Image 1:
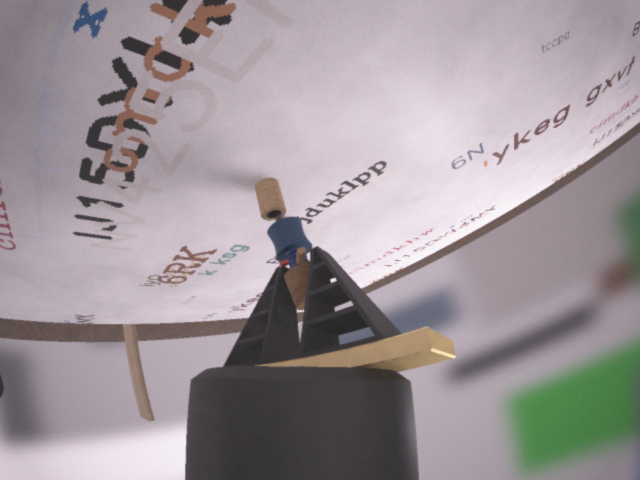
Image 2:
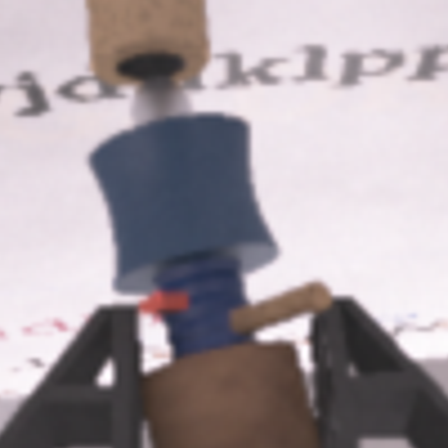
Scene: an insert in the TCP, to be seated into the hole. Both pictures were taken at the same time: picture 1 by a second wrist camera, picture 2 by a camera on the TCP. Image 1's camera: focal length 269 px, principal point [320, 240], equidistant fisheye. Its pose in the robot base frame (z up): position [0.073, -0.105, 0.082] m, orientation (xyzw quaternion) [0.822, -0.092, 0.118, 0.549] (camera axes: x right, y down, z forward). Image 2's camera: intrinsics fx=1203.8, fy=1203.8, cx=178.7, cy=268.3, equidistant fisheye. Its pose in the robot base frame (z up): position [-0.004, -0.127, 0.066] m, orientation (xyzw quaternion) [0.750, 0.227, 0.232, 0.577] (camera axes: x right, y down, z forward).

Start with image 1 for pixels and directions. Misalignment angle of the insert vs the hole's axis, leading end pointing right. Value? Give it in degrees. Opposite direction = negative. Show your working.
Leading end at [280, 216]
30 mm back along its center line: [301, 270]
If it were straight, that would be at [296, 274]
The difference has a component of 6.2 px right
At about 2.27 px/mm, that's 6.2 / 2.27 = 2.7 mm
Its tail end leans asin(2.7 / 30) = 5° that way, so its leading end points left
Final answer: -5
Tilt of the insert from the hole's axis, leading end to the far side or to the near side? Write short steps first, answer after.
If it were straight, the insert would be seen about 61° from end-on
It's seen about 57° from end-on
Its tail end leans 61 - 57 = 4° to the near side, so its leading end points to the far side
Final answer: far side
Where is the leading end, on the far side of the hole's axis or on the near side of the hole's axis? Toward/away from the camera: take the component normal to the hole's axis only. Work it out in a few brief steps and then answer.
Image 1: leading end at [280, 216], hole at [274, 214]
Image 2: leading end at [156, 85], hole at [151, 66]
Let g be the gap along the axis, d the offset away from image 1's camera, and s the offset to the right in image 1
s ≈ 2.5 mm
In image 1 it looks 1.8 mm out along the axis: 0.87 g + 0.5 d - 0.01 s = 1.8
In image 2 it looks 0.3 mm across the axis (right is positive): -0.65 d + 0.76 s = 0.3
Solving: g = 0.7 mm, d = 2.5 mm
Final answer: far side
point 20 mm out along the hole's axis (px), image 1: [284, 251]
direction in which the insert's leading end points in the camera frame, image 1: [-0.38, -0.82, 0.43]
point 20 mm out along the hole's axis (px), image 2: [167, 253]
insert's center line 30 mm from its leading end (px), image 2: [216, 360]
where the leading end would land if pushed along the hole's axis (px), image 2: [155, 78]
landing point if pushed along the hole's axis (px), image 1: [279, 215]
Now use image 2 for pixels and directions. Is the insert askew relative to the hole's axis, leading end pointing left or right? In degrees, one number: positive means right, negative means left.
-7
